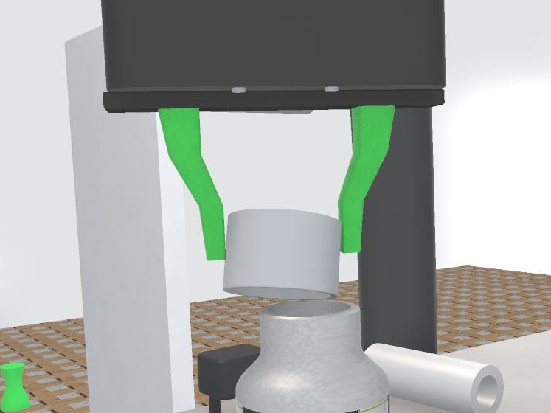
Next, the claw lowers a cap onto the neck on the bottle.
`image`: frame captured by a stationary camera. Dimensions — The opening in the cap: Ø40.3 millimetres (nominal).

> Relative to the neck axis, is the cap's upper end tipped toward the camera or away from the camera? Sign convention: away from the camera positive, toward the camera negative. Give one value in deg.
+15
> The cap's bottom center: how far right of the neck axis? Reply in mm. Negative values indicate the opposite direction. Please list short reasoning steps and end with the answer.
Bottom at [280, 293], neck at [309, 308]
Gap along the axis ≈ 6.3 mm
Pushed straight on, it lands at [281, 309]
Its miss has a component of 28.7 px left
Scale that way ≈ 2.54 px/mm
Offset = 28.7 / 2.54 = 11.3 mm
Answer: -11.3
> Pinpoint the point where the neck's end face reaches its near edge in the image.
[311, 317]
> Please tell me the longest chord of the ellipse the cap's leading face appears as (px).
115
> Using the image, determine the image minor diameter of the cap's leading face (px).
12
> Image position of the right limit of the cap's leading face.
[337, 296]
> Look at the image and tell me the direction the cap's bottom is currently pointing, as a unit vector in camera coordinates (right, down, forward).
[-0.05, 0.99, -0.15]
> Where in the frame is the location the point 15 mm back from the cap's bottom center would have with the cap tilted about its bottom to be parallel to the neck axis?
[278, 255]
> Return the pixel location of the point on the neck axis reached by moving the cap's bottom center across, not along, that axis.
[309, 292]
